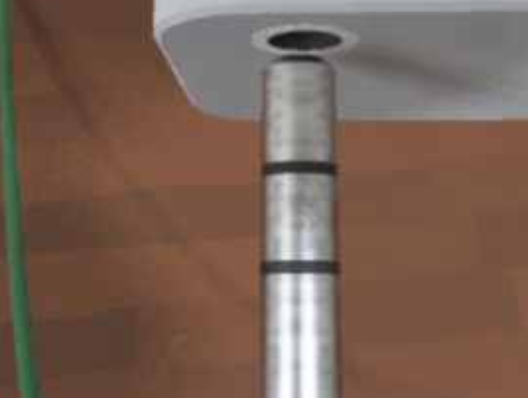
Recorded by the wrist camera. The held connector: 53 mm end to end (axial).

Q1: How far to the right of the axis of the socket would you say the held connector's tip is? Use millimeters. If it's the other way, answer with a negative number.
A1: -1
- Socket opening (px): (304, 40)
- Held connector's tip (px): (298, 60)
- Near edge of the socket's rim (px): (304, 29)
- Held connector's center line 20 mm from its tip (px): (300, 309)
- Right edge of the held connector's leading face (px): (324, 60)
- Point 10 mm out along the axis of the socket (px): (305, 156)
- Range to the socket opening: 8.0 cm
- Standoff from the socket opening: 2 mm
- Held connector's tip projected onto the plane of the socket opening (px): (298, 40)
